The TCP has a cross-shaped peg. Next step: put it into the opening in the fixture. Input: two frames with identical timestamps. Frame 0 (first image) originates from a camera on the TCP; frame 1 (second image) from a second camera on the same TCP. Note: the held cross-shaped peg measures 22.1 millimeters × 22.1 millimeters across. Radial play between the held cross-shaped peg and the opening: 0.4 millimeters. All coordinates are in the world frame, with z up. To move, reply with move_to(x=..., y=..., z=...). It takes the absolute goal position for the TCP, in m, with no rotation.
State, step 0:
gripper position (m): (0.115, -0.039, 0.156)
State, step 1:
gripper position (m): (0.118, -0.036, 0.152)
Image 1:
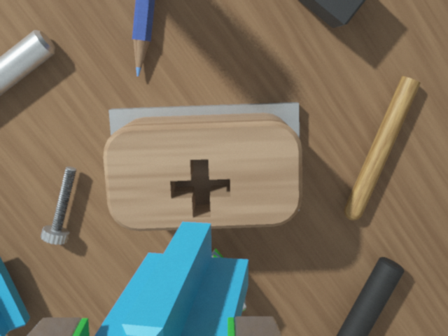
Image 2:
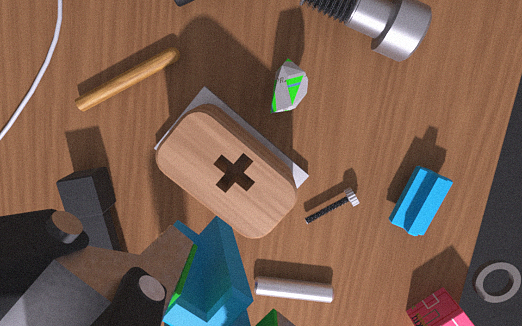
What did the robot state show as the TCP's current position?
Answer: (0.118, -0.036, 0.152)
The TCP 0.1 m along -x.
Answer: move_to(x=0.018, y=-0.036, z=0.152)
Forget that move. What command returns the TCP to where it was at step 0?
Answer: move_to(x=0.115, y=-0.039, z=0.156)
